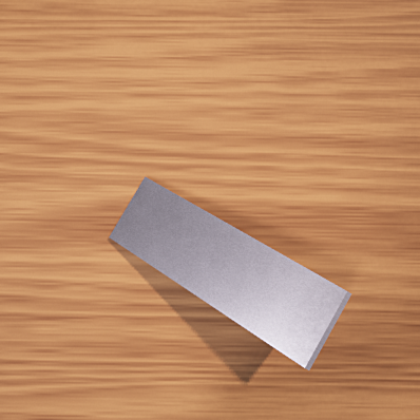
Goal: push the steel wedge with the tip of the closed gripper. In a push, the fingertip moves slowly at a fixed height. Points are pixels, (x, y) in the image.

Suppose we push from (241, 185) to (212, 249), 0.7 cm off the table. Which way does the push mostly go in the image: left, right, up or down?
down

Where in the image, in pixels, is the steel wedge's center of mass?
(242, 276)

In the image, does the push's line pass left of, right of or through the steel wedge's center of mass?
Left of it

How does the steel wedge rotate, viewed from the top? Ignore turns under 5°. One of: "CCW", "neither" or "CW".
CCW
